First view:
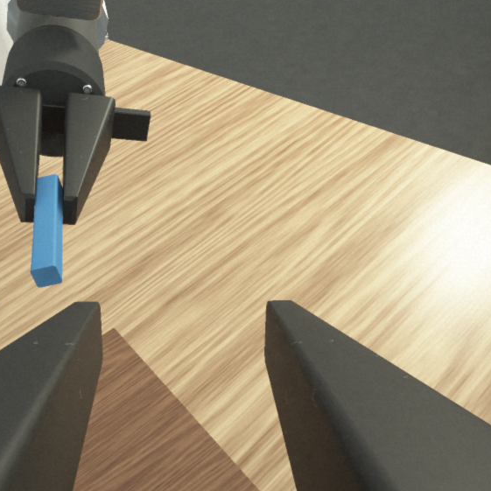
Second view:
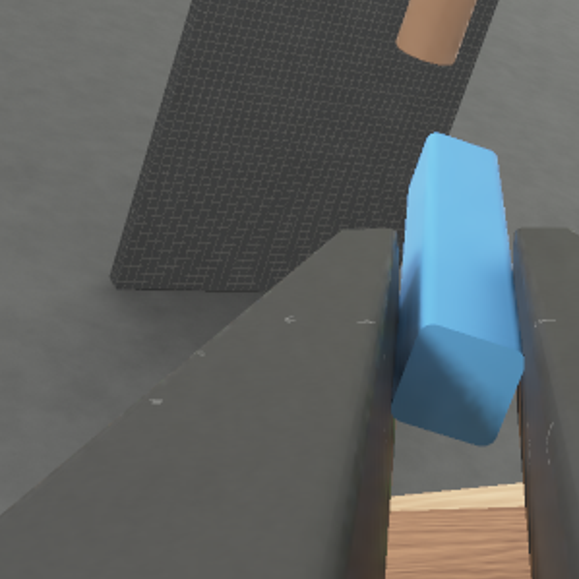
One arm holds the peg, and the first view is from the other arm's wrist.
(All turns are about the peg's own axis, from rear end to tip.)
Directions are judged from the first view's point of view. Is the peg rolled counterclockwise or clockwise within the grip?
Counterclockwise

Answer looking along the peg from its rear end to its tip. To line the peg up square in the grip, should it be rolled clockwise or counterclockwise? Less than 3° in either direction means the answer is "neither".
Counterclockwise

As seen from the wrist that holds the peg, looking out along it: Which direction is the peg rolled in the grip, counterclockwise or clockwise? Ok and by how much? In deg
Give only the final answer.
Clockwise, 20°

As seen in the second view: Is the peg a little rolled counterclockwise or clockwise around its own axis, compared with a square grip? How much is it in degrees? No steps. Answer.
Clockwise, 20°
